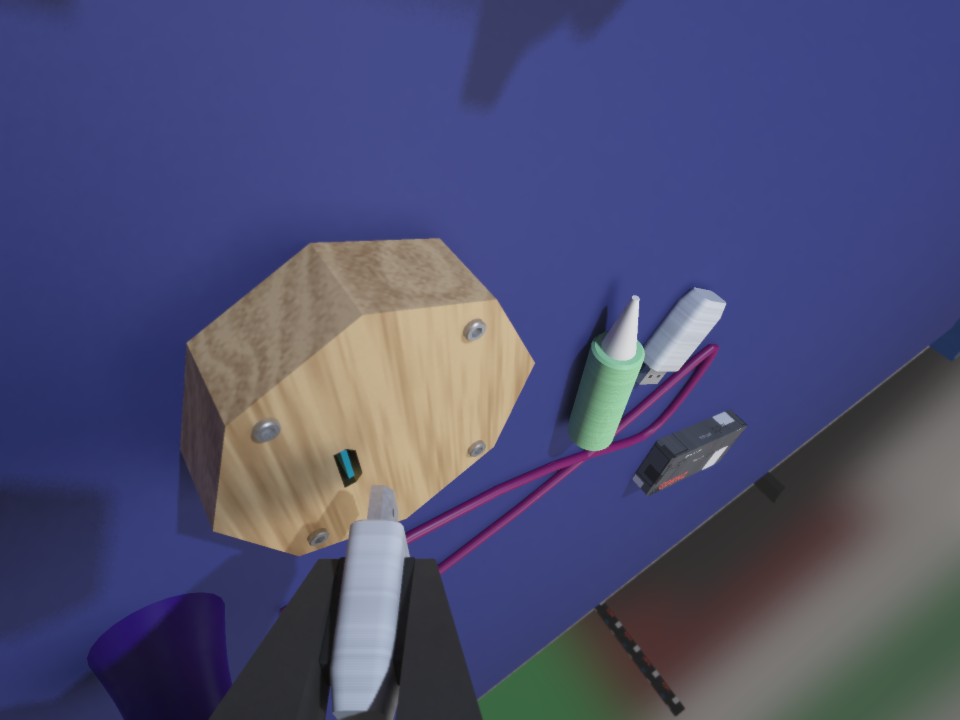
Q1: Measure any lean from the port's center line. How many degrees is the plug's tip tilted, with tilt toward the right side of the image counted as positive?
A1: 32.5°
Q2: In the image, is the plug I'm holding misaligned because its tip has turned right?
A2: Yes
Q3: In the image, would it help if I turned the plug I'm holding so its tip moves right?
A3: No
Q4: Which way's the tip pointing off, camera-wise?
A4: Away from the camera.
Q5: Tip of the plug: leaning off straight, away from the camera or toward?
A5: Away
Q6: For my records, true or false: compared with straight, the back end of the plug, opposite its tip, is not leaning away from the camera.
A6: True
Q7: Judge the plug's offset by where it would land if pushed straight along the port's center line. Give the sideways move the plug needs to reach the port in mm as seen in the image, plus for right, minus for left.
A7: -3 mm
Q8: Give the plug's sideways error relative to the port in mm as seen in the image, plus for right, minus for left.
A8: +3 mm
